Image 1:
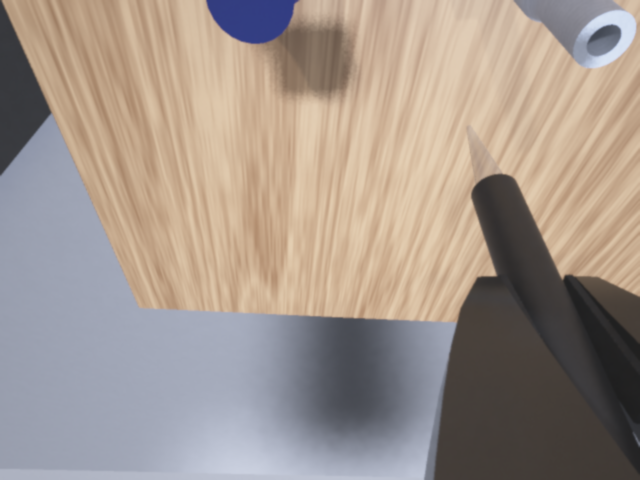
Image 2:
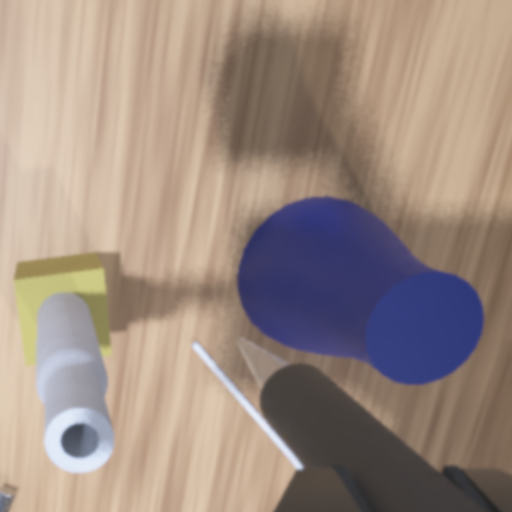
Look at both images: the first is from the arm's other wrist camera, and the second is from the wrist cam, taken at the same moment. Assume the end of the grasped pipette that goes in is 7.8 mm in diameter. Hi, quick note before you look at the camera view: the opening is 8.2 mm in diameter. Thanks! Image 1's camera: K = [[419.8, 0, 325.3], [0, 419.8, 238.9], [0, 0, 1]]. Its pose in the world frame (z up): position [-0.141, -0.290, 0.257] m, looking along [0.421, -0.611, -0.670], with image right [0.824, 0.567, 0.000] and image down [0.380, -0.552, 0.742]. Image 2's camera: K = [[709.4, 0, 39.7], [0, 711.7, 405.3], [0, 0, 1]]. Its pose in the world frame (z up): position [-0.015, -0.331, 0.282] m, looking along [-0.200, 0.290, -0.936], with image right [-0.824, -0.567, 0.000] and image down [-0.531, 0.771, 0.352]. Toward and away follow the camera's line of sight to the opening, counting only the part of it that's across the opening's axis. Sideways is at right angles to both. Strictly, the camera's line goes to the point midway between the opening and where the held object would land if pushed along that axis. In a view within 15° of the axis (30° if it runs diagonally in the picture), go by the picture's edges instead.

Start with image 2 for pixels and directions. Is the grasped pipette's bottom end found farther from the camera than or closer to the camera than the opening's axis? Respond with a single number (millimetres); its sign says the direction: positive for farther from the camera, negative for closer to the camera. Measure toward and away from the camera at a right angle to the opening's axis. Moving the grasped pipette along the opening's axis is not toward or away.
-7
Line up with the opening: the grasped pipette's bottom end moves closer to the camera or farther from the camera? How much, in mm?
farther, 7 mm
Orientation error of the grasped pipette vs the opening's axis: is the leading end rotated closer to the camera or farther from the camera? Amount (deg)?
closer, 2°
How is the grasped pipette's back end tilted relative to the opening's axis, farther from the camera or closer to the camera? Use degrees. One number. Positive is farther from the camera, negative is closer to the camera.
2
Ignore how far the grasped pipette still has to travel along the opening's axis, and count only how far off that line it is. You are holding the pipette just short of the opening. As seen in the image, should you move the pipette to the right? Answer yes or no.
No
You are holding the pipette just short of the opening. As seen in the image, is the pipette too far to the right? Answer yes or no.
Yes
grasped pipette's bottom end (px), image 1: (468, 127)
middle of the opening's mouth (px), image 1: (603, 40)
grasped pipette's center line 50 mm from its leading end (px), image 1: (519, 256)
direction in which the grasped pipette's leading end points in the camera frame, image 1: [0.02, -0.72, 0.69]
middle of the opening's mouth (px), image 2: (79, 440)
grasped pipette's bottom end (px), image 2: (240, 341)
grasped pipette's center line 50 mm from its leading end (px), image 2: (353, 457)
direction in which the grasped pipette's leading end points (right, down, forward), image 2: [-0.02, -0.38, 0.93]
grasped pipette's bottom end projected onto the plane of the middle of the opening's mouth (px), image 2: (234, 334)
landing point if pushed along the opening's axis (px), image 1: (465, 118)
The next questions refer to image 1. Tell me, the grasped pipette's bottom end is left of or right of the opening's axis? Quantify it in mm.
left, 38 mm
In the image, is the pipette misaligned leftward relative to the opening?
Yes
